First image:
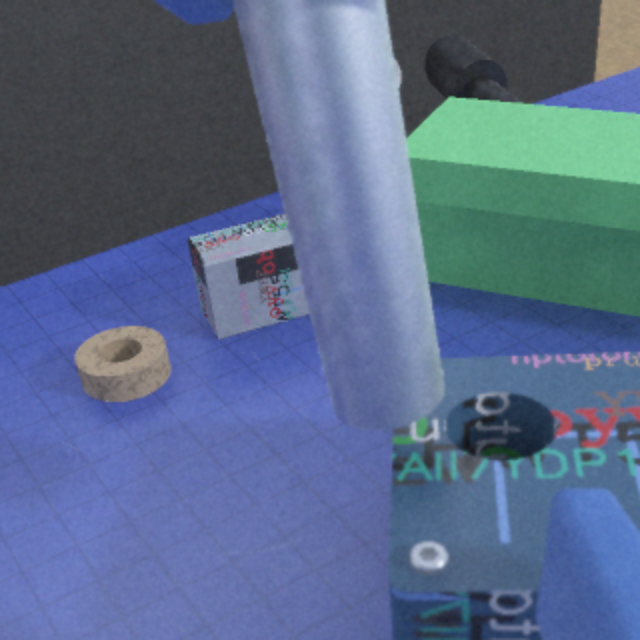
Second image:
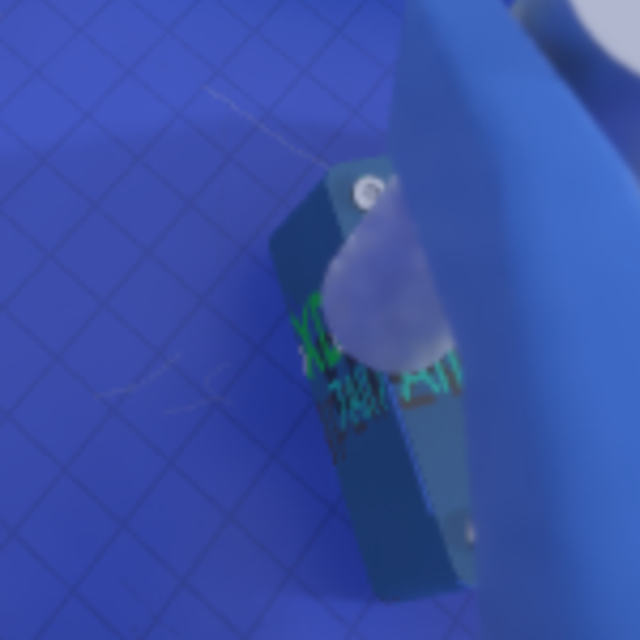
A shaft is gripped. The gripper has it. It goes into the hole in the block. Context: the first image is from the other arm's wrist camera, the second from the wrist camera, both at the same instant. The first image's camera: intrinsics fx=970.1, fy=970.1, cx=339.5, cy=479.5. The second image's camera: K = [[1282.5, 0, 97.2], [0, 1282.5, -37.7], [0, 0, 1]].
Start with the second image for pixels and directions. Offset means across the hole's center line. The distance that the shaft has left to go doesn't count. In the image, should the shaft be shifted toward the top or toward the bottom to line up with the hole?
Toward the top
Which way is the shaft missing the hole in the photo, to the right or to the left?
It's missing it to the left.
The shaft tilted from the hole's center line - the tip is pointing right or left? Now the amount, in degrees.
right, 7°
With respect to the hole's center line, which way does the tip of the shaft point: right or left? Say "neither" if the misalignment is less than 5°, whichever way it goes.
right
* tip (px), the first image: (388, 396)
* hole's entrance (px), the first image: (500, 425)
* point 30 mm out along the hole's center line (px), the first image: (506, 255)
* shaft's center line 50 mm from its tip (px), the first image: (321, 63)
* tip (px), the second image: (390, 303)
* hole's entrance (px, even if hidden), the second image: (478, 279)
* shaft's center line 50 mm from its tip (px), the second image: (525, 156)
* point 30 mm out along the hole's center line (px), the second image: (587, 205)
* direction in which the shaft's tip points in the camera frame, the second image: [-0.06, 0.50, 0.86]
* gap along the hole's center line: 8.0 mm
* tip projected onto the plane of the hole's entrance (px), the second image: (368, 319)
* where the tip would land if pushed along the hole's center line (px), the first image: (390, 436)
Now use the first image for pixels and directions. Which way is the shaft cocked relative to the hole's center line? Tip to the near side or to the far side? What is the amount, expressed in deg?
near side, 1°
